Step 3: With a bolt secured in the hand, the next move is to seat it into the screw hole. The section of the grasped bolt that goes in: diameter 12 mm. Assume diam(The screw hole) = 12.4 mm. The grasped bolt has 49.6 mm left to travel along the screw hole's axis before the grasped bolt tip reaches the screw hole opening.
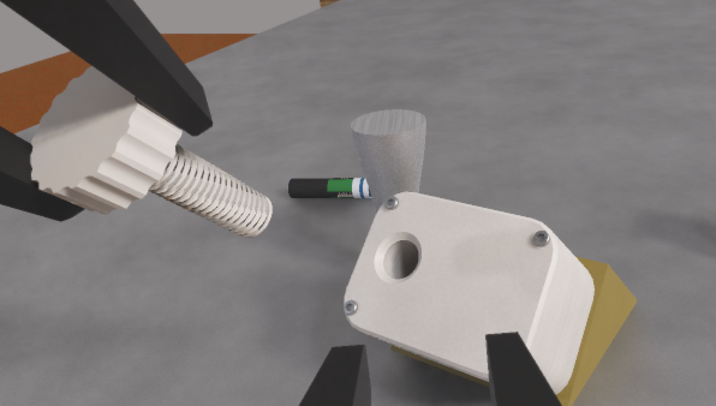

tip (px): (254, 216)
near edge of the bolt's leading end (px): (268, 225)
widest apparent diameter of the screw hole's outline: 41 px
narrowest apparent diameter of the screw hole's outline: 34 px
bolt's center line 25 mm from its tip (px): (183, 178)
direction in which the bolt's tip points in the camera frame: [0.44, 0.43, 0.79]
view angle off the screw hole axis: 34°
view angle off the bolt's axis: 46°
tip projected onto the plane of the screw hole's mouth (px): (356, 271)

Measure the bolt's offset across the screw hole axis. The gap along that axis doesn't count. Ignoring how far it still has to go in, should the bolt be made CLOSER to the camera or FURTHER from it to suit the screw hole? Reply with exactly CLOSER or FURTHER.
CLOSER
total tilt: 0°
